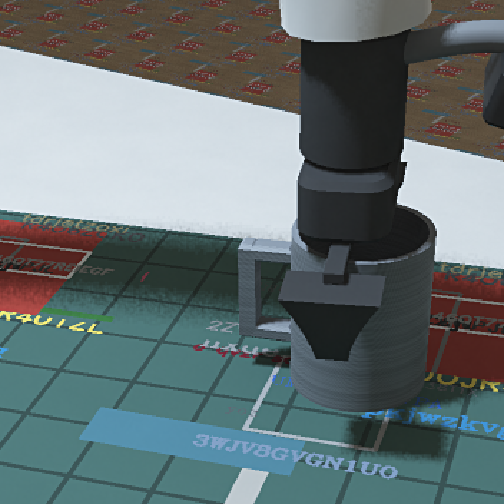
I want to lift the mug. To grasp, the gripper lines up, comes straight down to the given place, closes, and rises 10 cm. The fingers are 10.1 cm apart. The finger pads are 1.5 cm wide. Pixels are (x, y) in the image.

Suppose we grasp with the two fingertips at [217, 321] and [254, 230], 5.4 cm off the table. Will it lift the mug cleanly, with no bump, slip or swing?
Yes
